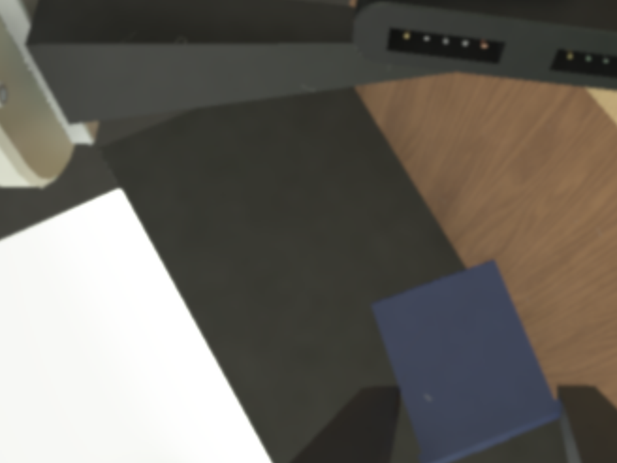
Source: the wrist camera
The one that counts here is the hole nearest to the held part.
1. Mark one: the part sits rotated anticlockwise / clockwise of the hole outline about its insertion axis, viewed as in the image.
anticlockwise
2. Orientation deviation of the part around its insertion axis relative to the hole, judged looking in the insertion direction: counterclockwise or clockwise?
counterclockwise
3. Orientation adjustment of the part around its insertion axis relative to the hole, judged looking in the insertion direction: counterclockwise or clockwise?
clockwise
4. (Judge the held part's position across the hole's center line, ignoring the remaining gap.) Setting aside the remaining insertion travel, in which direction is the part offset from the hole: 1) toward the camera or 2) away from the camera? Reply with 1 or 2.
2
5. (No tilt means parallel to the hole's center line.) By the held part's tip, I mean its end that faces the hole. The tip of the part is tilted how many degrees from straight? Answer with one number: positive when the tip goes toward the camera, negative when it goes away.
+2°
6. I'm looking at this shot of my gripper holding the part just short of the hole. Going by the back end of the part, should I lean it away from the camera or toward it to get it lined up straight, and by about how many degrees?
Toward the camera, 2°
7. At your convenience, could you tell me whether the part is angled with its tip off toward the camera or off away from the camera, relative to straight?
Toward
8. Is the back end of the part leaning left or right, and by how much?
Right, 21°
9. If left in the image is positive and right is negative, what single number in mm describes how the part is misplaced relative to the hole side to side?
+2 mm
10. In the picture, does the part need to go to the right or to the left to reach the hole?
It needs to go to the right.
